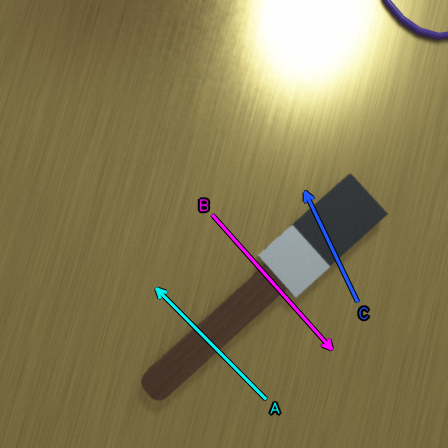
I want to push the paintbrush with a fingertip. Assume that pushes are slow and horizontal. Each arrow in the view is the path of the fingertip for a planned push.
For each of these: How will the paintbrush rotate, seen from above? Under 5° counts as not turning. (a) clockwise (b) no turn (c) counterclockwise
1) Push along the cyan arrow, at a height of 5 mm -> a
